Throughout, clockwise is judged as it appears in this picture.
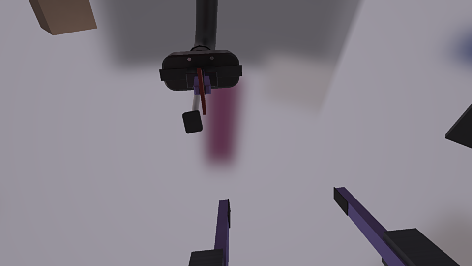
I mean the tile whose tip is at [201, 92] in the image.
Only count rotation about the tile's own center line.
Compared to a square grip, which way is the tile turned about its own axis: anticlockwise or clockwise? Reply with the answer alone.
Anticlockwise
